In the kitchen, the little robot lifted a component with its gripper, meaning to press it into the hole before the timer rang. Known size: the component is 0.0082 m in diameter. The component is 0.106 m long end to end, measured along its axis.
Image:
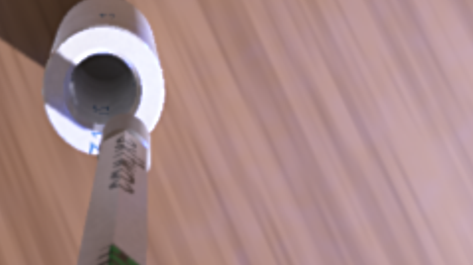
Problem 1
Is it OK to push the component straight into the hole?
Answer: No. Tilt the component's tail end 3° to the right and 2° further from the camera, pivoting on its leading end. Shift the component 4.0 mm to the left and 6.3 mm nearer to the camera. Then push it straight in.
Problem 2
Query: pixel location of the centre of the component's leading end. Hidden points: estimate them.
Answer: (125, 138)
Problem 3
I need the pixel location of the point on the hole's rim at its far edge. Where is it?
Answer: (102, 126)
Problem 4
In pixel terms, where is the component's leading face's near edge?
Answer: (125, 118)
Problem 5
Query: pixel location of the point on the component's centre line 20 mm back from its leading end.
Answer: (121, 181)
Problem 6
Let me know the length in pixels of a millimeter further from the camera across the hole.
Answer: 6.1
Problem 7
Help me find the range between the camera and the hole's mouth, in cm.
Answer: 14.5 cm
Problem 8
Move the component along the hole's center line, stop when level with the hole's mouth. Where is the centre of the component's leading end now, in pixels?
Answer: (125, 129)
